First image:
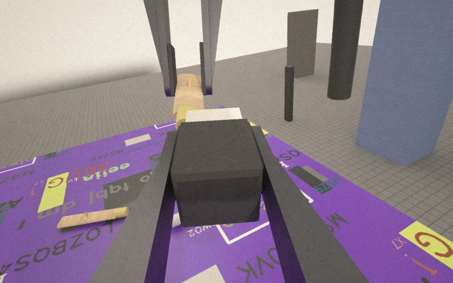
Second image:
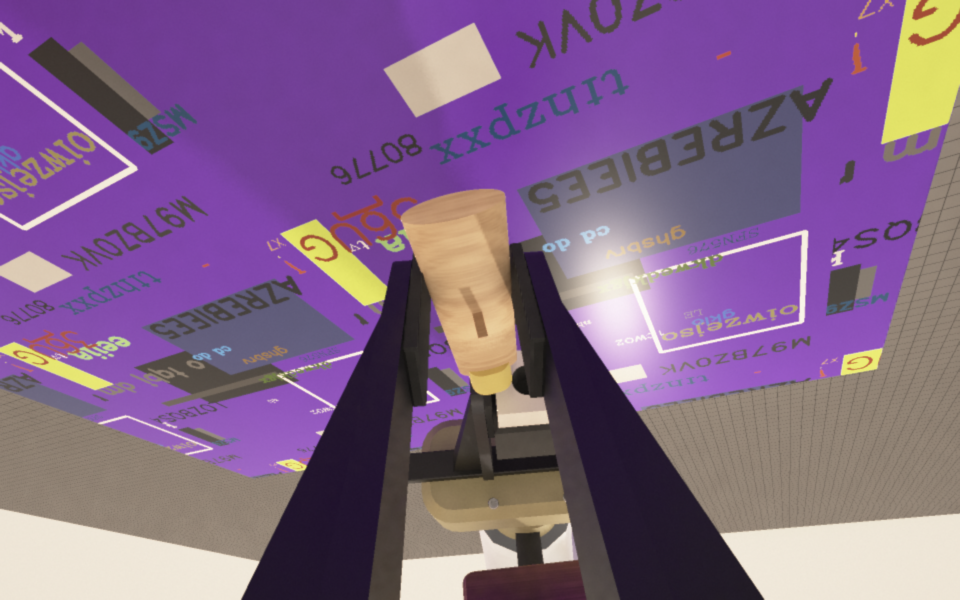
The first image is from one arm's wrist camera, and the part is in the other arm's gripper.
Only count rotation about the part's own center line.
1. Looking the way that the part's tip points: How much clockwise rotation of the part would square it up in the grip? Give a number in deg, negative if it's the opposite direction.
8.3
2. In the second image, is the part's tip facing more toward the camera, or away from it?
Away
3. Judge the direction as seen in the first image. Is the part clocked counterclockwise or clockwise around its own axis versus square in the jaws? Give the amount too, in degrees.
Clockwise, 8.3 deg
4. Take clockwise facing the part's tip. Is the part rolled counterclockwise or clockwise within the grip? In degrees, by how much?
Clockwise, 8.3 deg
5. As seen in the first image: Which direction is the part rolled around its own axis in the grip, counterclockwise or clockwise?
Clockwise
